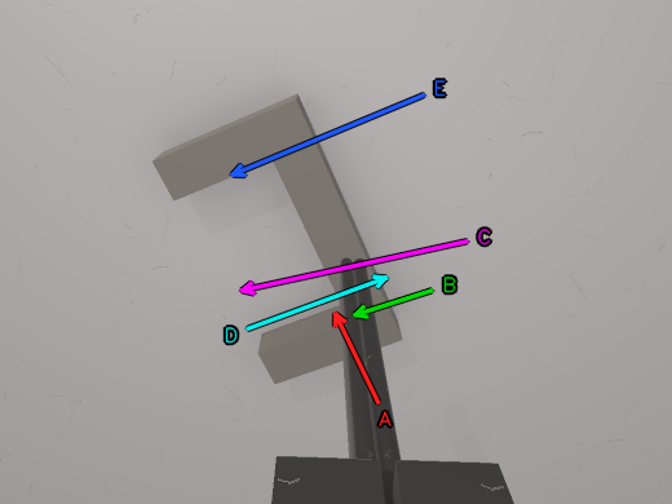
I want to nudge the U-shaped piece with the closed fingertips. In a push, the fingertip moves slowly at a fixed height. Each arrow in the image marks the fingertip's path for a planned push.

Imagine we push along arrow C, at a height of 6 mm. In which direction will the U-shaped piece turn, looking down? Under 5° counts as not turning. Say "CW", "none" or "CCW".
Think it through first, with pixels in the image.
The push goes from (466, 241) to (242, 290).
In the image, it goes mostly left.
The center of mass is at (303, 240).
The push's line passes below the center of mass.
Pushing left, below the center of mass, turns it clockwise.
Answer: CW
